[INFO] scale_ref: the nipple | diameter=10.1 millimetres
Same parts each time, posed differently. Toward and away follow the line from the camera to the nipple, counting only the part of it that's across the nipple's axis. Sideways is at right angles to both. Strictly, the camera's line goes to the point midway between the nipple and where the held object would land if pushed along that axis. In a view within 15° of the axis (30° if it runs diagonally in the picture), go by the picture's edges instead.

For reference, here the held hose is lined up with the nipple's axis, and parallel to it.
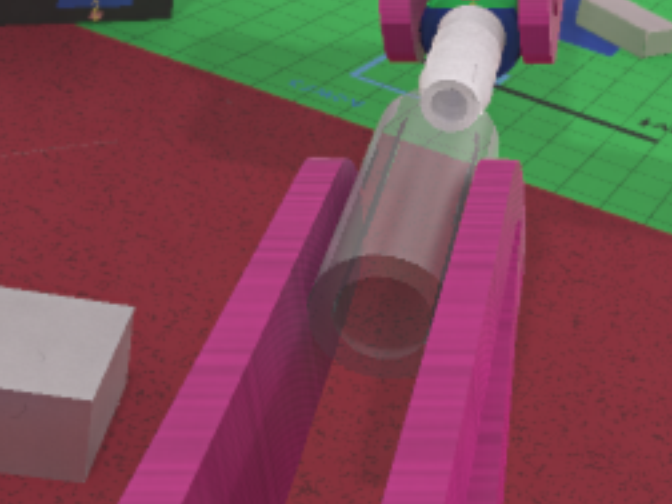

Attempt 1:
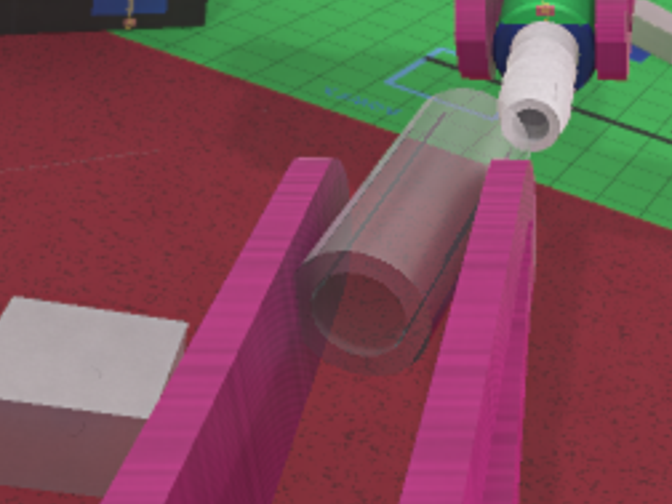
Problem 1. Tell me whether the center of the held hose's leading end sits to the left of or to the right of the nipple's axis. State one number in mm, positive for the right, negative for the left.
-6.9

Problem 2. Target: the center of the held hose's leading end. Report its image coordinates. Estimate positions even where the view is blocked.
[471, 142]

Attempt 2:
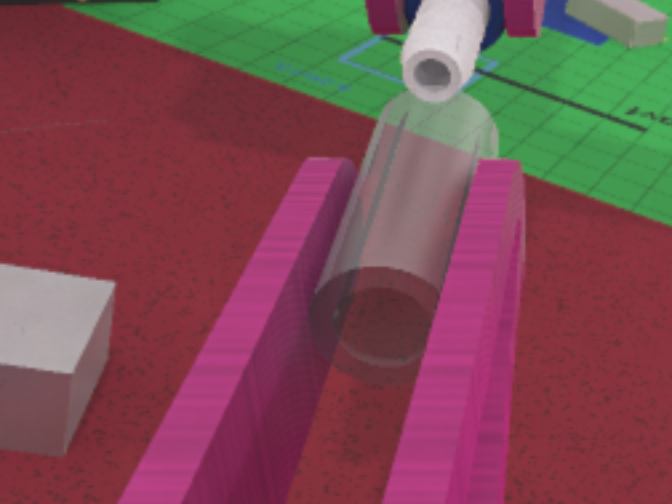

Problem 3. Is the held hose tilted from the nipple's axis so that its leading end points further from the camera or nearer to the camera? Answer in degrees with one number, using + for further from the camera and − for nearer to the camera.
-2

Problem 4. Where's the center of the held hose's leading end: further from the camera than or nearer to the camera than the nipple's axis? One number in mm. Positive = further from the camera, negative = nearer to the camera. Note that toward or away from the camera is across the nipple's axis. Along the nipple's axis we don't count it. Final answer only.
2.1

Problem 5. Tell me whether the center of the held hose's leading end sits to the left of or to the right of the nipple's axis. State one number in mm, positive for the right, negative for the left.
3.3

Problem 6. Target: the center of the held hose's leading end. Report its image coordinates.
[438, 138]

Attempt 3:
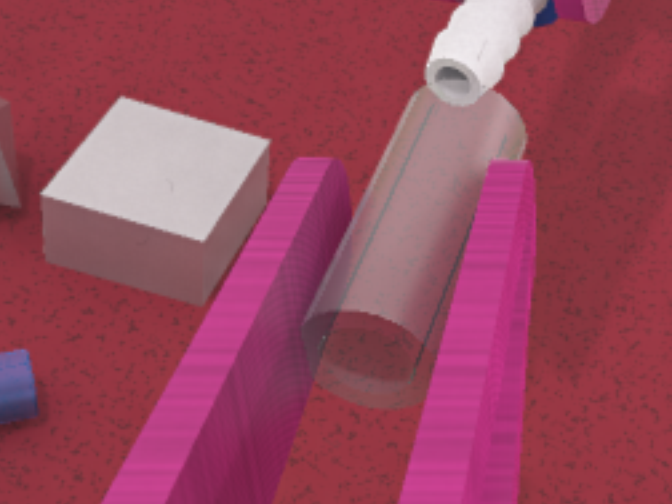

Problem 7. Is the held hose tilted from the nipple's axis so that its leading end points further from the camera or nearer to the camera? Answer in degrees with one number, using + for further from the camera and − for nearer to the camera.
4

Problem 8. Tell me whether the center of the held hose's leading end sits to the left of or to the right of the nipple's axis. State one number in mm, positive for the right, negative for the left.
4.5

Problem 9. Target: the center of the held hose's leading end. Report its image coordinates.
[466, 126]

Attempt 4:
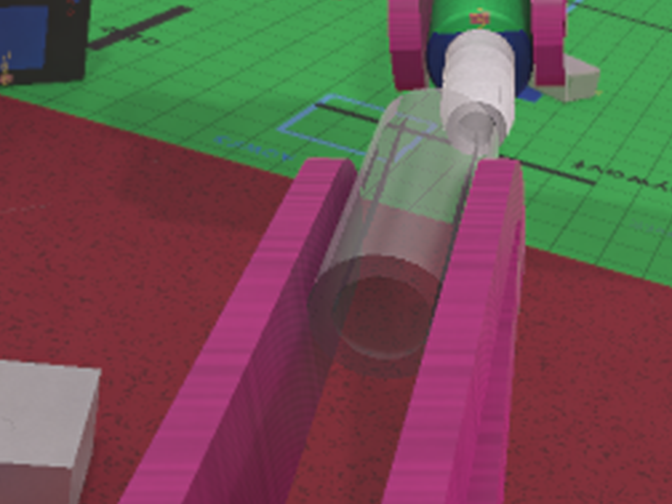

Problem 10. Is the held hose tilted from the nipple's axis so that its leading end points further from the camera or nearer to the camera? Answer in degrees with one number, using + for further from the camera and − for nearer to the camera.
-3

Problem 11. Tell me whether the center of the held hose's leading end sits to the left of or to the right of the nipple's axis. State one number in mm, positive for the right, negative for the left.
-4.7

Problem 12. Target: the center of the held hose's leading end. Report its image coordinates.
[438, 141]
